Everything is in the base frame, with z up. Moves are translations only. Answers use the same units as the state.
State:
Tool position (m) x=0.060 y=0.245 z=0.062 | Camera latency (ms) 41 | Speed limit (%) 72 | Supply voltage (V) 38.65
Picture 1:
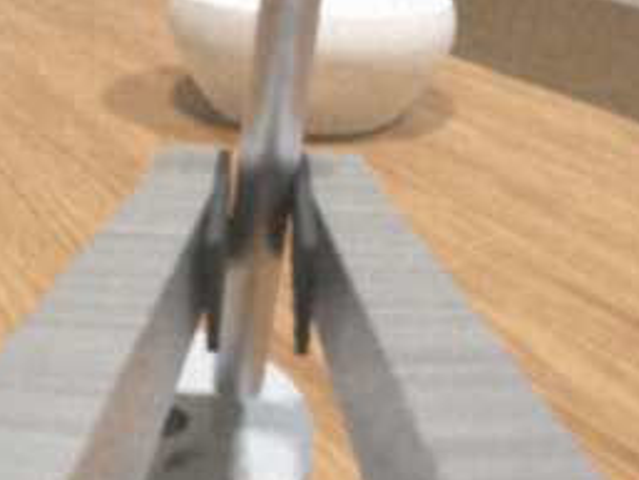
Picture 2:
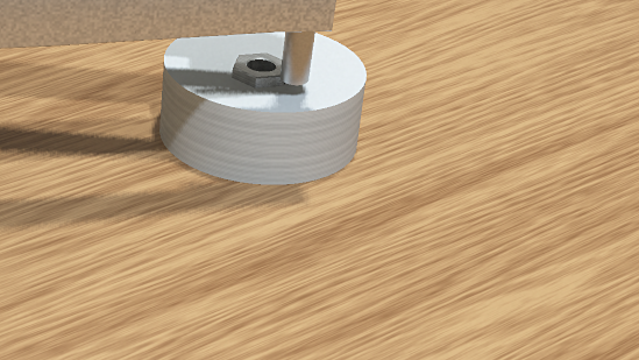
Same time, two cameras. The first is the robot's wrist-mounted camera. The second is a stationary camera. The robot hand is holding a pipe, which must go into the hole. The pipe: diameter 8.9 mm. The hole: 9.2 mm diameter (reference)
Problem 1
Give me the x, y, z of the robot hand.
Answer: x=0.060 y=0.245 z=0.062
